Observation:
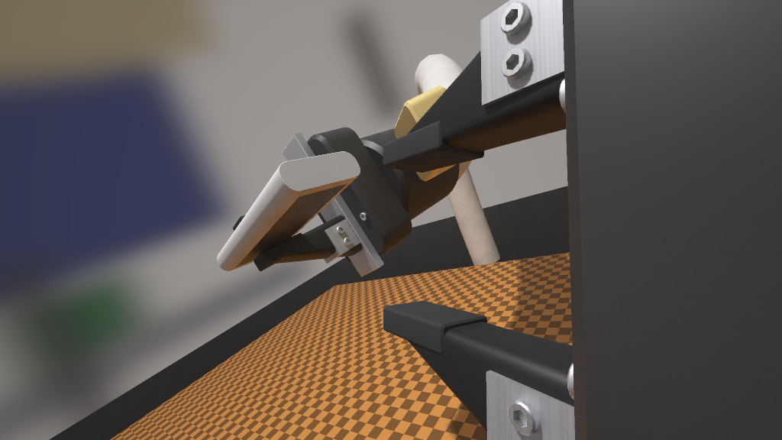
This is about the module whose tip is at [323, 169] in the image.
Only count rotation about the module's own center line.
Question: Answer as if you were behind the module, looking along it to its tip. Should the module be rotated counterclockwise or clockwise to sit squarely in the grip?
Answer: Clockwise
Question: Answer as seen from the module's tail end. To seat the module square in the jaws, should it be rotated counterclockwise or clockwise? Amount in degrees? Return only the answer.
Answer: 6° clockwise
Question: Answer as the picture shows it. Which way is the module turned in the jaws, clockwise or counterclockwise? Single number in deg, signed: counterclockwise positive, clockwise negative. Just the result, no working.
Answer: -6
